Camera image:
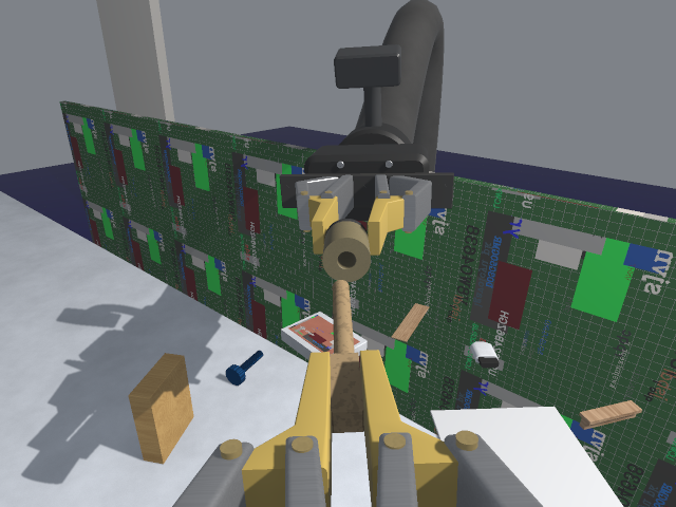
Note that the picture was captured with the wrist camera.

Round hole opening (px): [346, 260]
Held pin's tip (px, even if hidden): [340, 286]
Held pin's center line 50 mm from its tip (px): [345, 368]
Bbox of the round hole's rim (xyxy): [337, 251, 355, 268]
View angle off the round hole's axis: 23 degrees
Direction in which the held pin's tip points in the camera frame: [-0.02, -0.48, 0.88]
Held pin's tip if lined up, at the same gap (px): [346, 287]
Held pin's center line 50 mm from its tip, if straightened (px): [338, 356]
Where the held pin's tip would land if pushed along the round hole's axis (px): [341, 259]
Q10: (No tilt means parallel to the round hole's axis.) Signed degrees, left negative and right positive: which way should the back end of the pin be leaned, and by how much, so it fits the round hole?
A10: -2°
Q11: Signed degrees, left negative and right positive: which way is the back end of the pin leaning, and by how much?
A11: +2°
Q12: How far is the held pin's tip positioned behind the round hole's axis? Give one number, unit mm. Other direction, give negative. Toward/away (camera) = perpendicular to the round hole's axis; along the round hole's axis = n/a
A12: -0.7
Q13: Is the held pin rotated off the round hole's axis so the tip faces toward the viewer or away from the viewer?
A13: Toward
